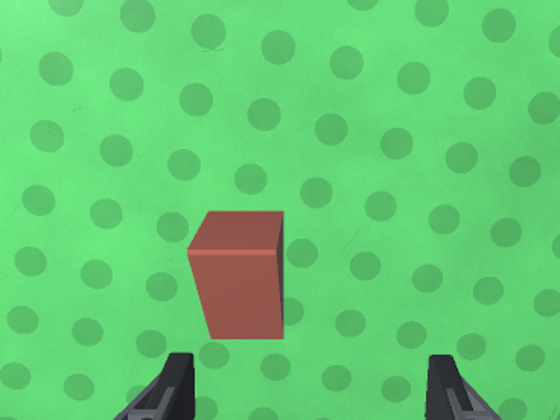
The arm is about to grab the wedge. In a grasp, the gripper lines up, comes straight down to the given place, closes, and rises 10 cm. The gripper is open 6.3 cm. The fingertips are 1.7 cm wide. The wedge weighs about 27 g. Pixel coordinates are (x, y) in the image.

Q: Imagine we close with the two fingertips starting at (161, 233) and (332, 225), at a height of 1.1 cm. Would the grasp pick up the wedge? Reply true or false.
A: true
